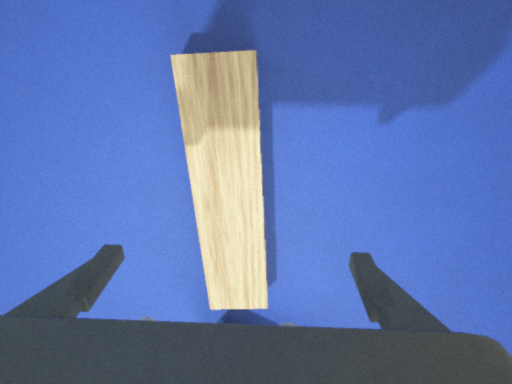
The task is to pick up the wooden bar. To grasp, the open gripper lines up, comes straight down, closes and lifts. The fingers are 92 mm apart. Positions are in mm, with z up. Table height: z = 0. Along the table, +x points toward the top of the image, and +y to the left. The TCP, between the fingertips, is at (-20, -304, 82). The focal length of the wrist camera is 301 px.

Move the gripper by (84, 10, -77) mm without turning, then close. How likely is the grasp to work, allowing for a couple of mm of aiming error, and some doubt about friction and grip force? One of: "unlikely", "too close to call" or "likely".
unlikely

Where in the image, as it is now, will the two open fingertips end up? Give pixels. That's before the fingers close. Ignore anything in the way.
(138, 31) and (314, 34)

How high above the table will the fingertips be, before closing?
5 mm
